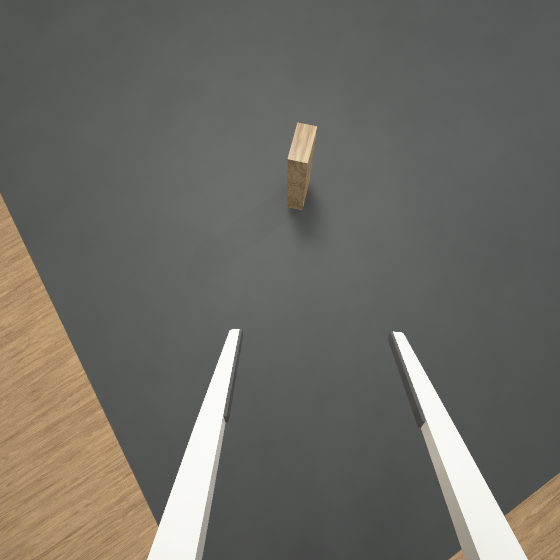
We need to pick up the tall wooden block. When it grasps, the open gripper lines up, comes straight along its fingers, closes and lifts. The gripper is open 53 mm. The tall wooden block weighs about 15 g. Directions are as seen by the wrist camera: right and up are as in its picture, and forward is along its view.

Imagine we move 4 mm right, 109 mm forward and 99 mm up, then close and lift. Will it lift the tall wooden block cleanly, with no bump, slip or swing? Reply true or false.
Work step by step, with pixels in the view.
Open fingertips: (266, 175) and (336, 175)
Their height above the table: 39 mm
Way in: clear.
The fingers overlap it by 15 mm from their tips.
Width at the pads: 14 mm
Once gripped, the pads press on it head-on.
Weight: about 15 g
Center of mass: (300, 172)
The pads can hold that.
Answer: true

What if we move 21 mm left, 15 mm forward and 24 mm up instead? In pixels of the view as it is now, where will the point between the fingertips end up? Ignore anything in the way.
(261, 268)

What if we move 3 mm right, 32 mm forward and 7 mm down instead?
(312, 334)

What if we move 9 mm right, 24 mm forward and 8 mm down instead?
(328, 342)

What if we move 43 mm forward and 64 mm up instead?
(304, 194)
